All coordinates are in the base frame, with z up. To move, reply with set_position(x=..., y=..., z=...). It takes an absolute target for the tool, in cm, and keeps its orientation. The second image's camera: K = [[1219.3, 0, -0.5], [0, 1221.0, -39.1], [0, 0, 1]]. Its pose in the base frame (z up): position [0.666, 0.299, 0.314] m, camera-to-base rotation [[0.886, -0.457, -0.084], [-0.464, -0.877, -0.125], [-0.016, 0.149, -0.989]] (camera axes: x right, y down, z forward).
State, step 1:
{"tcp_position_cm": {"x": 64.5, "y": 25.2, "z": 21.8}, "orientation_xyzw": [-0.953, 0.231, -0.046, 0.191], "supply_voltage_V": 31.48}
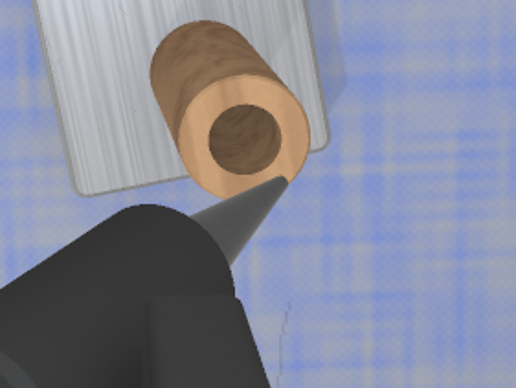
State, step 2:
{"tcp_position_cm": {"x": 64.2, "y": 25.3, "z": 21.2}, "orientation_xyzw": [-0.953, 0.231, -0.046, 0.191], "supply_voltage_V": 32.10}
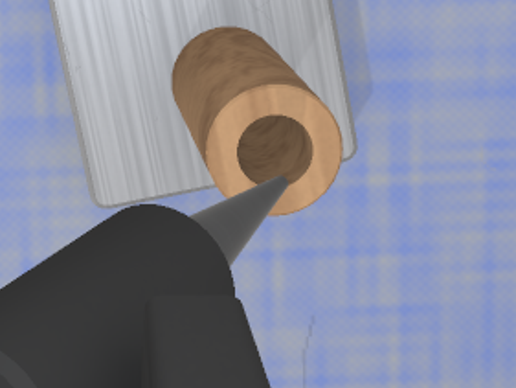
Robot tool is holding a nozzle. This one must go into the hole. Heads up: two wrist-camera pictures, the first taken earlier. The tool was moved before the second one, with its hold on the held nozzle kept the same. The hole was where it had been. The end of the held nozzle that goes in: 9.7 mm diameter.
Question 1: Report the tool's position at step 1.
{"x": 64.5, "y": 25.2, "z": 21.8}
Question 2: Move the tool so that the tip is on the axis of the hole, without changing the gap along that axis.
set_position(x=64.3, y=25.6, z=21.2)
